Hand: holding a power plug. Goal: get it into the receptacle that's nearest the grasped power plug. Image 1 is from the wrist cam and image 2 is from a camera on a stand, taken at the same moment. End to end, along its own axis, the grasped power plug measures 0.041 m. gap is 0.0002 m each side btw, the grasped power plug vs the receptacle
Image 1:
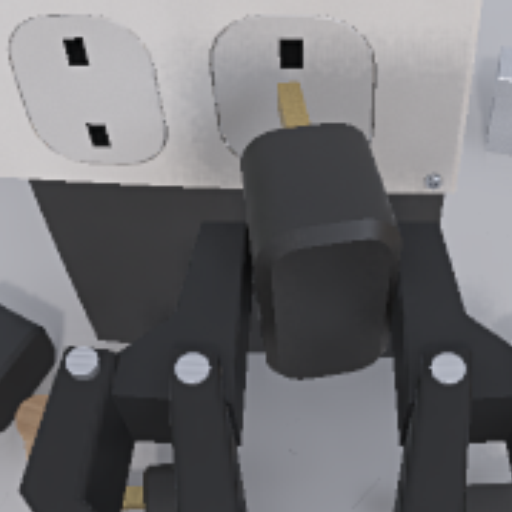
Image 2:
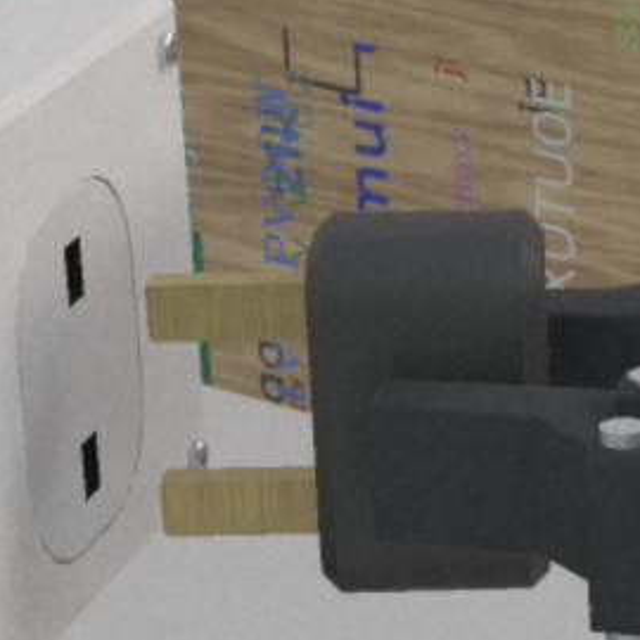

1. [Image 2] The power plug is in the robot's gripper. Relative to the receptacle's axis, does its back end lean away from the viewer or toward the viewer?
Away
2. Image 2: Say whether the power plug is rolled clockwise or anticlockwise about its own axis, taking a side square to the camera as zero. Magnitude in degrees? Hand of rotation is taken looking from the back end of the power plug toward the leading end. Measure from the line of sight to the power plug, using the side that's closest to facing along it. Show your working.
Across its leading end, its midline runs from (146, 279) to (165, 530)
Square to the camera, that would run from (152, 272) to (158, 540)
So it's rolled about 20° anticlockwise
So: Anticlockwise, 20°
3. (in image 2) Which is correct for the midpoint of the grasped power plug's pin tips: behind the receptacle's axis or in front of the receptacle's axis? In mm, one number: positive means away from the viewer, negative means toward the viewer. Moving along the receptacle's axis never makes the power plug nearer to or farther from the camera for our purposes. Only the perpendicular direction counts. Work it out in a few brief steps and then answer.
Image 2: leading end at (155, 406), receptacle at (82, 369)
Image 1: leading end at (289, 139), receptacle at (293, 99)
Let g be the gap along the axis, d the offset away from image 2's camera, and s the offset downward in image 2
s ≈ 3.3 mm
In image 2 it looks 7.7 mm out along the axis: 0.93 g + 0.37 d = 7.7
In image 1 it looks 0.2 mm across the axis (right is positive): 0.97 d - 0.25 s = 0.2
Solving: g = 7.9 mm, d = 1.1 mm
So: 1.1
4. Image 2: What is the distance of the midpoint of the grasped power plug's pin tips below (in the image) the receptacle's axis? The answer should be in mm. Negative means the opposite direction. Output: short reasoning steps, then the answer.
Leading end at (155, 406), receptacle at (82, 369)
Gap along the axis ≈ 7.9 mm
Pushed straight in, it lands at (84, 401)
Its miss has a component of 31.5 px toward the bottom of the picture
Scale that way ≈ 9.44 px/mm
Offset = 31.5 / 9.44 = 3.3 mm
So: 3.3
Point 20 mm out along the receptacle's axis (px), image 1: (284, 172)
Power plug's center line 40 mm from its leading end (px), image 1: (329, 313)
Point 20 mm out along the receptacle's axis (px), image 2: (265, 382)
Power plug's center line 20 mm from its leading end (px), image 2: (347, 403)
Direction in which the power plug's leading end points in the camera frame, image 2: [-0.99, 0.02, -0.10]
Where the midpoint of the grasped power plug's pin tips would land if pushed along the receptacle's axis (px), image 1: (293, 113)
